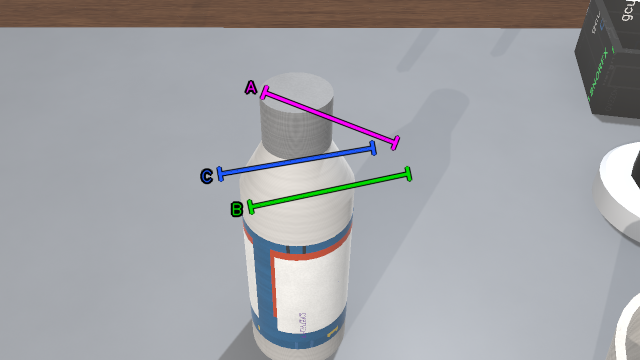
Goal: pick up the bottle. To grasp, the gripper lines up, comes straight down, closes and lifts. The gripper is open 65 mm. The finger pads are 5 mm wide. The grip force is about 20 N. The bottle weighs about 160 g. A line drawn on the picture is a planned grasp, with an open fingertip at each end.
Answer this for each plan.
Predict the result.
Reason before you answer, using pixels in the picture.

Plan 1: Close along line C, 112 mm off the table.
Open fingertips: (220, 174) and (373, 147)
Way in: clear.
The fingers overlap it by 34 mm from their tips.
Width at the pads: 37 mm
Once gripped, the pads press on it about 25° from head-on.
Weight: about 160 g
Center of mass: (298, 244), 0 mm horizontally from the middle of where it's gripped
The pads can hold that.
Answer: It's held firmly, and lifts cleanly.
